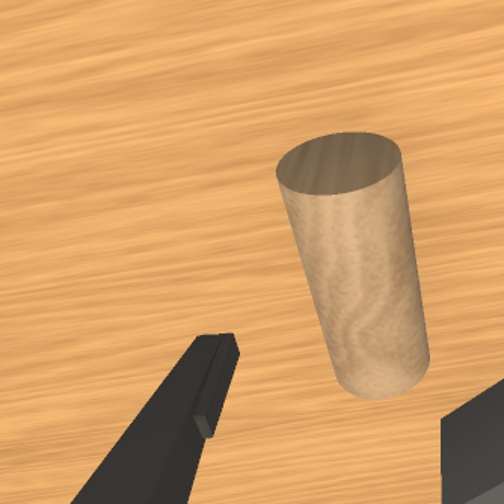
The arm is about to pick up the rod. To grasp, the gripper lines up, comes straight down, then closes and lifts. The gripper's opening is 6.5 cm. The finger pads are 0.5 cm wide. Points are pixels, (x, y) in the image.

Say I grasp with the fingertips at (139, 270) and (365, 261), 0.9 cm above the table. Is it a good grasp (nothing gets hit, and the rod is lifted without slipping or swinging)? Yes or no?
No
